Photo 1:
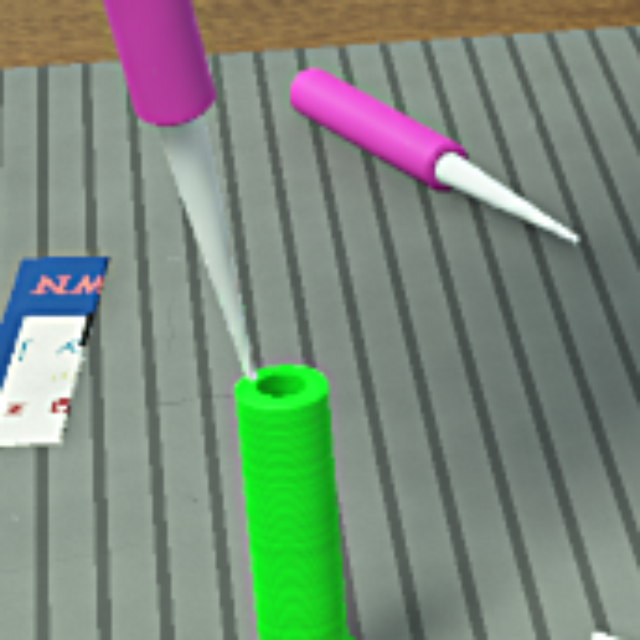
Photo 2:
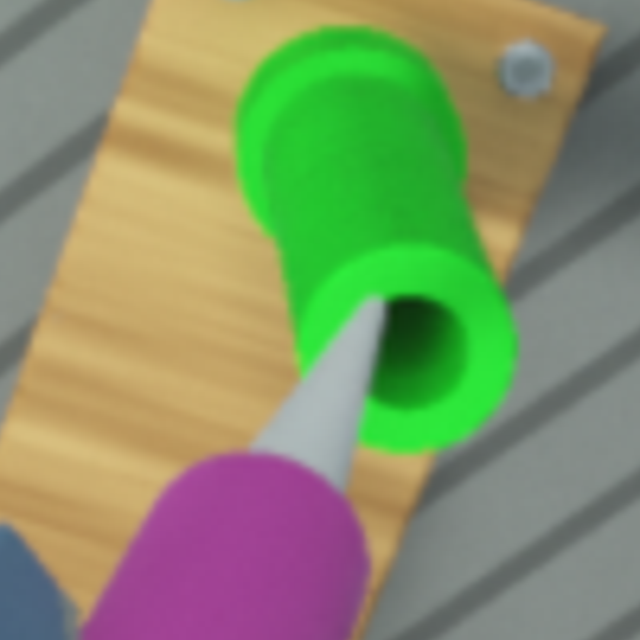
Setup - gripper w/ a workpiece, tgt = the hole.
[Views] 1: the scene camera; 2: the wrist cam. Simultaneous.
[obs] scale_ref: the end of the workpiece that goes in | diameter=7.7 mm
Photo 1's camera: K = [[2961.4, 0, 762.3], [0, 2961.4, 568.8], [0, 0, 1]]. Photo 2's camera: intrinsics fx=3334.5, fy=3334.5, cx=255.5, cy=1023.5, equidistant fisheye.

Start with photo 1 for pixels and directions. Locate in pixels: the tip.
(252, 377)
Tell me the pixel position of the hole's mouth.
(281, 385)
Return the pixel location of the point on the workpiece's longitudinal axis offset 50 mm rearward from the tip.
(177, 109)
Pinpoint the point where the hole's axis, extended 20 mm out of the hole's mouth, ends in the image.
(271, 271)
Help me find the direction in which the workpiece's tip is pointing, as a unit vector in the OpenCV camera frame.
[0.11, 0.75, 0.65]
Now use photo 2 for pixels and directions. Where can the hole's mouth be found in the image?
(408, 353)
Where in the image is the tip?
(373, 308)
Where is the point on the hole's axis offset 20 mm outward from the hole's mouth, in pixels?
(437, 452)
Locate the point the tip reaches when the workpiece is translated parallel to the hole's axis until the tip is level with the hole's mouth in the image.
(371, 300)
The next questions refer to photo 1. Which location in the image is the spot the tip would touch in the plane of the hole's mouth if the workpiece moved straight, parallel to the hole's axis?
(252, 387)
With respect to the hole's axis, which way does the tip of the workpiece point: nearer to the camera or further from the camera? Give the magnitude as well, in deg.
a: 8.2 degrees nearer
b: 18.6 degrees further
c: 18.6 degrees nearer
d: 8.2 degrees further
d
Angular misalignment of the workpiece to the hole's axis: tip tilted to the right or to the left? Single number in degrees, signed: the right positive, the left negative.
8.3
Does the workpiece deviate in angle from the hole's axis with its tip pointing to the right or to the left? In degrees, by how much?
right, 8.3 degrees
